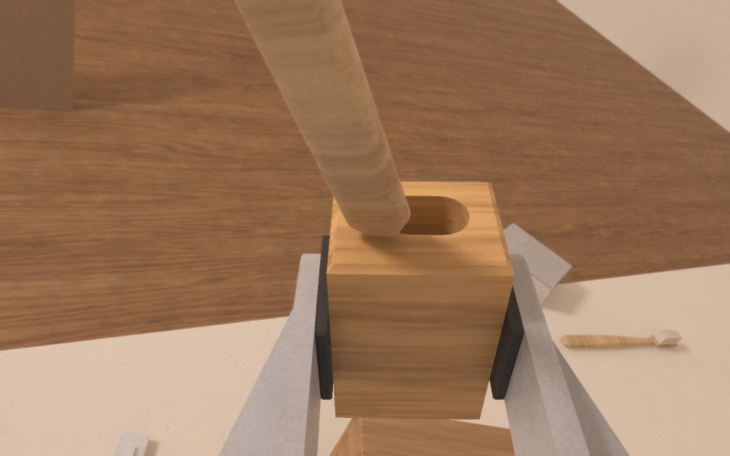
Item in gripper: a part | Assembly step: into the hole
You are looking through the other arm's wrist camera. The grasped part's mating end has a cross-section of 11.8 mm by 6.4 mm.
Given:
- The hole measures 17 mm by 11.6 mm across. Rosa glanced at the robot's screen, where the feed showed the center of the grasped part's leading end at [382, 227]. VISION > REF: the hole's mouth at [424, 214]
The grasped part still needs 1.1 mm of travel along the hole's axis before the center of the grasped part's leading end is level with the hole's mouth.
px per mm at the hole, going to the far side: 3.4
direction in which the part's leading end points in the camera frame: [0.25, 0.53, 0.81]
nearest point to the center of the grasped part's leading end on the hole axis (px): [425, 210]
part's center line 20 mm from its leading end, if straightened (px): [385, 132]
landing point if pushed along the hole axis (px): [382, 231]
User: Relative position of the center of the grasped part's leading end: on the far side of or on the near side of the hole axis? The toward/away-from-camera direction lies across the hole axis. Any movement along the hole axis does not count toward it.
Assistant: near side
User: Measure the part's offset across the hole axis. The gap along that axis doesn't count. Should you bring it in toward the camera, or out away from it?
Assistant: Out away from it
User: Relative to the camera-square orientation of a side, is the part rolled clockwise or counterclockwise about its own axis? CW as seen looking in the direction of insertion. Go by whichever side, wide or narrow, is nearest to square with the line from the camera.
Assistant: clockwise
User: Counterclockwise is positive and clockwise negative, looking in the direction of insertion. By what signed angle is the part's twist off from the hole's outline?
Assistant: -11.6°
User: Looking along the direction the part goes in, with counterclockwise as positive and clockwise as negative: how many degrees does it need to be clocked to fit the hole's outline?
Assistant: 11.6°
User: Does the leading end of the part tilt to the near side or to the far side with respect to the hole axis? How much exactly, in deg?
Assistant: 16.8 degrees to the far side
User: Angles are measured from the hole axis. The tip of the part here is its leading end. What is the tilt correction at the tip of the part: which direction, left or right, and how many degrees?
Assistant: Left, 12.9°
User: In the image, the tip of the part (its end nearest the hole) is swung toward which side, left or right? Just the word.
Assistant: right
